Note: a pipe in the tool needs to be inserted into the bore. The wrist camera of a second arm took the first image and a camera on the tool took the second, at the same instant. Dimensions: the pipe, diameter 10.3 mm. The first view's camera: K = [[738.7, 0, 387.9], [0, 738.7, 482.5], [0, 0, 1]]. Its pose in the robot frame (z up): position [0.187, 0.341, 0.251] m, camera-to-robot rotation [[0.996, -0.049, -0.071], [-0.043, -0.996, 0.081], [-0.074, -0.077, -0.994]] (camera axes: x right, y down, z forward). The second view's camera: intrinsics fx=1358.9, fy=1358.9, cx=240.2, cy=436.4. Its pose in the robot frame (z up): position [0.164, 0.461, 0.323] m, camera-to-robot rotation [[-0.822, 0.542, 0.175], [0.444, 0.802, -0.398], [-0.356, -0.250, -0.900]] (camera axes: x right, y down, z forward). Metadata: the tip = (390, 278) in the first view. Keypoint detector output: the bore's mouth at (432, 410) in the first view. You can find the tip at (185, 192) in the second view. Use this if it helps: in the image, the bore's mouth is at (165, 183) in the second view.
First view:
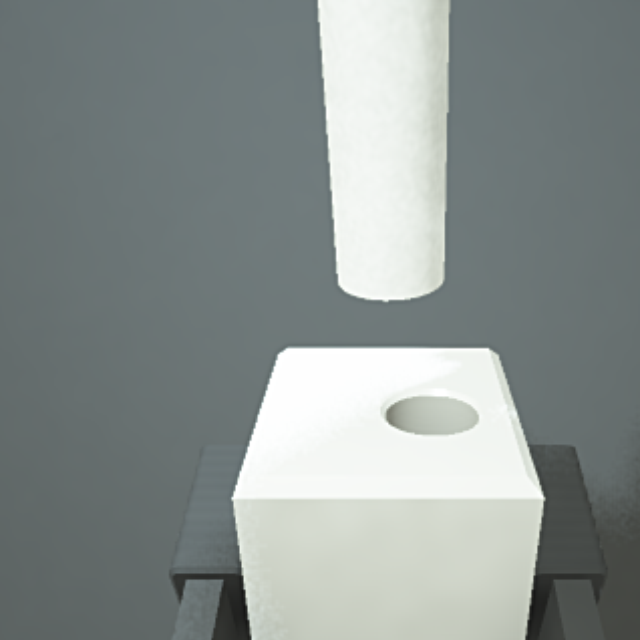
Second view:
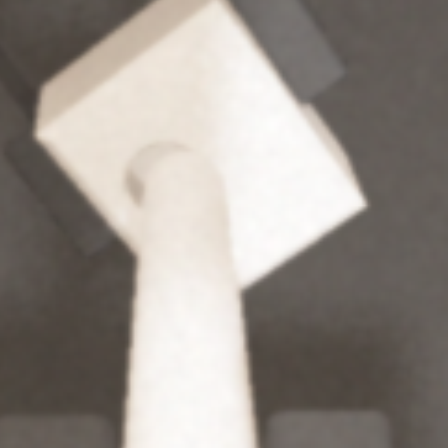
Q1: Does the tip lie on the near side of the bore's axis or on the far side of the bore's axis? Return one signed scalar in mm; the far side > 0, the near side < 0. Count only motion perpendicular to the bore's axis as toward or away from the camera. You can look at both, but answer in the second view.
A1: -4.9
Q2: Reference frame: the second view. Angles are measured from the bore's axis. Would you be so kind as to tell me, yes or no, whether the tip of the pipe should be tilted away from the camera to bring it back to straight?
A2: No
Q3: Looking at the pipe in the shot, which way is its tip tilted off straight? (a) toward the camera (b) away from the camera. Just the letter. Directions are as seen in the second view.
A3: b
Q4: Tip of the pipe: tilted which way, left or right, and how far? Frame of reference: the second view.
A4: 2° to the right
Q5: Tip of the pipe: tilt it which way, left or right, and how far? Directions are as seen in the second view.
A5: 2° to the left
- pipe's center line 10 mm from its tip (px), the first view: (388, 170)
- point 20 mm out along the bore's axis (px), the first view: (438, 227)
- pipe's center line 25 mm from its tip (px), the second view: (186, 260)
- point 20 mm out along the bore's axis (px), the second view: (170, 244)
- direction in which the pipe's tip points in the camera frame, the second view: [-0.04, -0.45, 0.89]
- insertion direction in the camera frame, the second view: [-0.08, -0.53, 0.84]
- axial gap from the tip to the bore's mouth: 15.9 mm
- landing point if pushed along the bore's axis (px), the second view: (180, 147)
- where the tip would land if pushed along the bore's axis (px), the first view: (390, 422)
